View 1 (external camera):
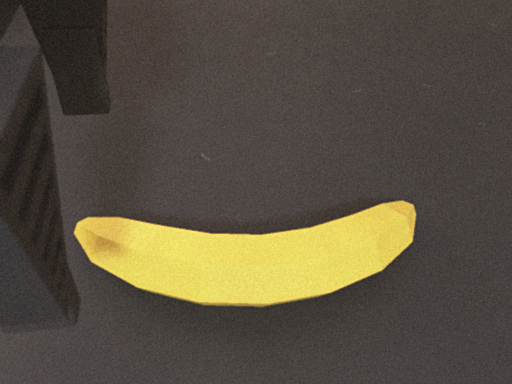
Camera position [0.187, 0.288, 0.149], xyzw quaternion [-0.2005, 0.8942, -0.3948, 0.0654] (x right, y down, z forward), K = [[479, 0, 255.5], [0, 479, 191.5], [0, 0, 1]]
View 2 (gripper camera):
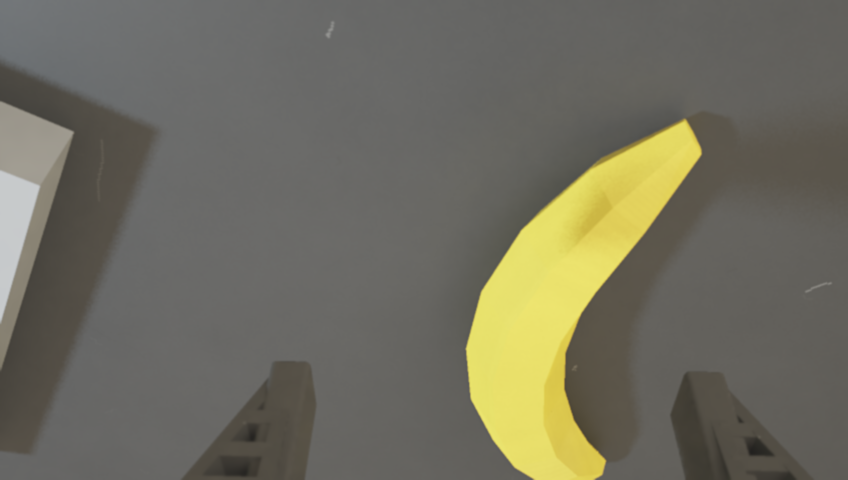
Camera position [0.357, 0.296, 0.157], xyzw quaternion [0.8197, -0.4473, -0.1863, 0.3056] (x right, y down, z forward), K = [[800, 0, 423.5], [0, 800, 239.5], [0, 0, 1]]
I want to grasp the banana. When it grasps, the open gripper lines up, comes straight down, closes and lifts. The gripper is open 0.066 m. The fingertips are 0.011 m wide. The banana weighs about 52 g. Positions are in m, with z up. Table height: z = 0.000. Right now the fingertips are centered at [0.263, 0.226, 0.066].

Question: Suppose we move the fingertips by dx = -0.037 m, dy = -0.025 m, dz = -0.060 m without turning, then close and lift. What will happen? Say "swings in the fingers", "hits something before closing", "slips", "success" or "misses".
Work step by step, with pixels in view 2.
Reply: Open fingertips: [363, 312] and [603, 318]
Their height above the table: 0.006 m
Way in: clear.
The fingers overlap it by 0.018 m from their tips.
Width at the pads: 0.026 m
Once gripped, the pads press on it head-on.
Weight: about 52 g
Center of mass: [544, 349], 0.011 m horizontally from the middle of where it's gripped
The pads can hold that.
Answer: success

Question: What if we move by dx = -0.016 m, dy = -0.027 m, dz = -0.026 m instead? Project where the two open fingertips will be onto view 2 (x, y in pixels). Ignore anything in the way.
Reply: [403, 370] and [692, 377]

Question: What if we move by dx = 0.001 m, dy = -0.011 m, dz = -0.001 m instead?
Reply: [368, 396] and [720, 405]

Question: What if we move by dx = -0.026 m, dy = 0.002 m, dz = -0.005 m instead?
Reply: [251, 423] and [572, 431]

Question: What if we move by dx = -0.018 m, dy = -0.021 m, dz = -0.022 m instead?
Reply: [372, 381] and [666, 388]

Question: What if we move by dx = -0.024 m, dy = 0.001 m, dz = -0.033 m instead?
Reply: [284, 319] and [570, 326]
